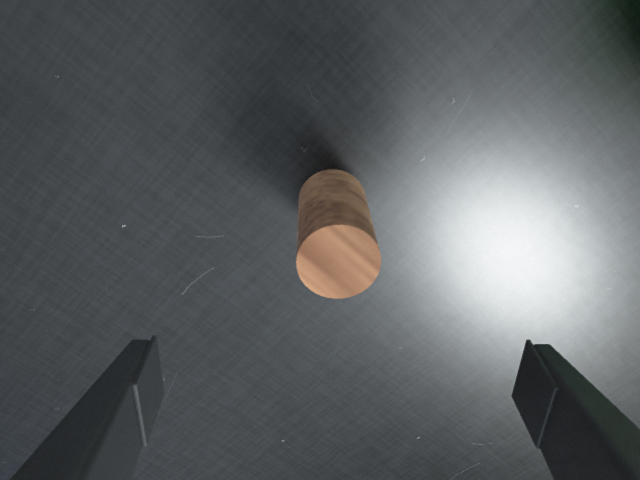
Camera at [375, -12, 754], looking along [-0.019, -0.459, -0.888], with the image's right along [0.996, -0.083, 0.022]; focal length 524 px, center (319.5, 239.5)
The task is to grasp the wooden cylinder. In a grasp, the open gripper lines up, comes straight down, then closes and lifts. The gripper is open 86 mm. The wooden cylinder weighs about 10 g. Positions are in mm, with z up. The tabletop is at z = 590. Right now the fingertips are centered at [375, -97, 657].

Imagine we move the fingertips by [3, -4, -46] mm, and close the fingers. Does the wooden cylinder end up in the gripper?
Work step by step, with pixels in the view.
Open fingertips: [209, 276] and [475, 280]
Their height above the table: 20 mm
Way in: clear.
The fingers overlap it by 22 mm from their tips.
They only catch its edge, so the first finger pushes it aside.
Answer: No

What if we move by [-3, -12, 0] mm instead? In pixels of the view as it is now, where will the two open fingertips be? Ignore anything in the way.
[158, 403] and [500, 405]

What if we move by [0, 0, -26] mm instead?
[184, 302] and [485, 306]

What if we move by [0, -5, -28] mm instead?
[189, 313] and [482, 317]

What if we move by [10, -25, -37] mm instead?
[237, 346] and [500, 349]

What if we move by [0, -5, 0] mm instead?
[165, 381] and [516, 384]

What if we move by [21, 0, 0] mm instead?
[247, 357] and [604, 361]
